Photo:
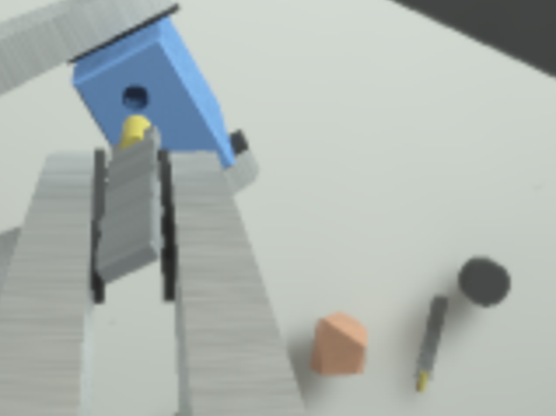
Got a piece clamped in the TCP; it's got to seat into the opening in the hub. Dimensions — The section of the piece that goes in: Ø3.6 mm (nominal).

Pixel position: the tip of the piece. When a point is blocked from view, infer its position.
(136, 127)
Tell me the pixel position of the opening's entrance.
(135, 98)
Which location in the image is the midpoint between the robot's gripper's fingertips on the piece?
(132, 170)
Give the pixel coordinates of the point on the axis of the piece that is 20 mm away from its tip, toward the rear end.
(132, 190)
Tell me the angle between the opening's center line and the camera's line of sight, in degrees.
18
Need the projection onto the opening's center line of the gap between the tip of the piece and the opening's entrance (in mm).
14
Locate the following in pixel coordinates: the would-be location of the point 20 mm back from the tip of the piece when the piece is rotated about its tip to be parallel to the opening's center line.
(138, 190)
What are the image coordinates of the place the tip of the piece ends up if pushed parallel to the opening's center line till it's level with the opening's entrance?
(135, 93)
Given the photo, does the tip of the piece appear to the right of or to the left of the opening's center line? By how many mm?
0 mm
